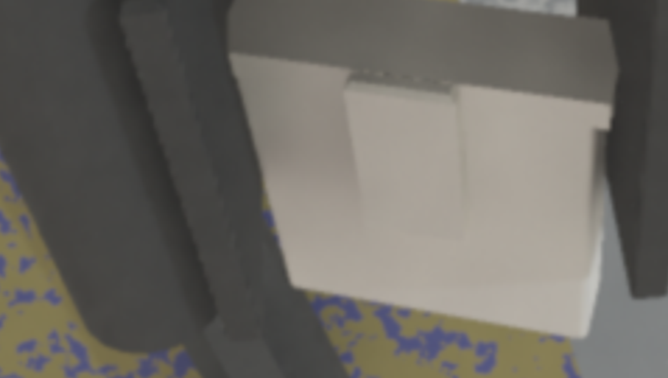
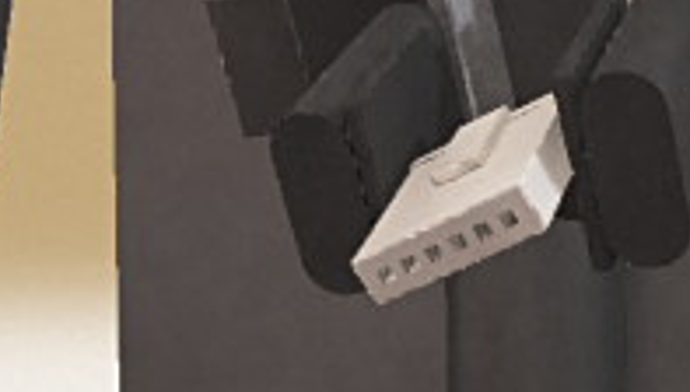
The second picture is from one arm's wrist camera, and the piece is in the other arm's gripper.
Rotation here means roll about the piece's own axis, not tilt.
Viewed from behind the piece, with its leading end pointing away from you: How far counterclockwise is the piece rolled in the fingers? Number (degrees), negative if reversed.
-19.0
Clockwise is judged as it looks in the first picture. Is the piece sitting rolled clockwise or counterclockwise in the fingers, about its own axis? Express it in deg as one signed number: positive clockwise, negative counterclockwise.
+19.0
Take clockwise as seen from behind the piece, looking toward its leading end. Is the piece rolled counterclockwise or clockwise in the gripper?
clockwise
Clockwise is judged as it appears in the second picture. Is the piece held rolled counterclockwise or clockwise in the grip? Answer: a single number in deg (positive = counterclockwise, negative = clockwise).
+19.0
